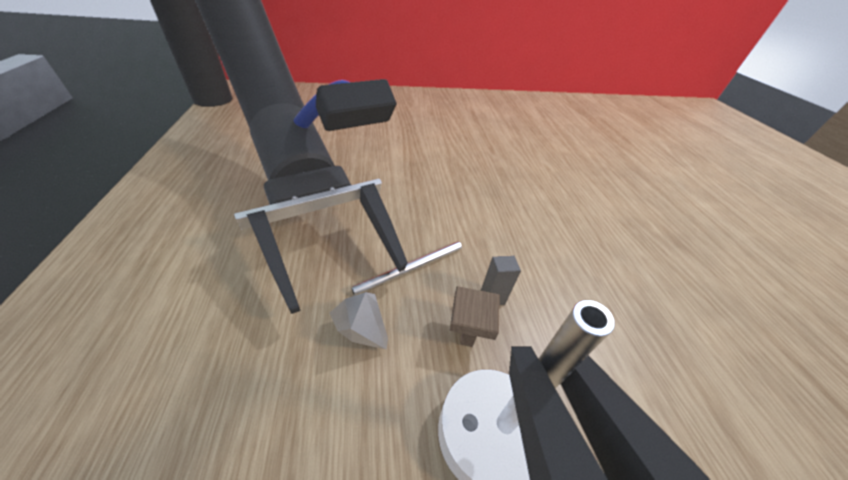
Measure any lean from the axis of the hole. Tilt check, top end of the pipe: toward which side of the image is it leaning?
Left

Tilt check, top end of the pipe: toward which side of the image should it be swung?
Right

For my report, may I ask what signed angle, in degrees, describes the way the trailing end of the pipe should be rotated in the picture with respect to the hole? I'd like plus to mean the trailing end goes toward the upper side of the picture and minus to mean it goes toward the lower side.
+3°

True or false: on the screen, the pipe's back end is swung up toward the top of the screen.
False

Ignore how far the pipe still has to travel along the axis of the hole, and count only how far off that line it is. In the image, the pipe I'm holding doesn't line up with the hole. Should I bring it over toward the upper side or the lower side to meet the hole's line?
upper

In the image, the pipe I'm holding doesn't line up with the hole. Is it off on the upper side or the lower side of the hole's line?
lower

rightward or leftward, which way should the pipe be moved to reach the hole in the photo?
leftward

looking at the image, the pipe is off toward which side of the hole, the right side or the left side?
the right side

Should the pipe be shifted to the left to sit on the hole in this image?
Yes
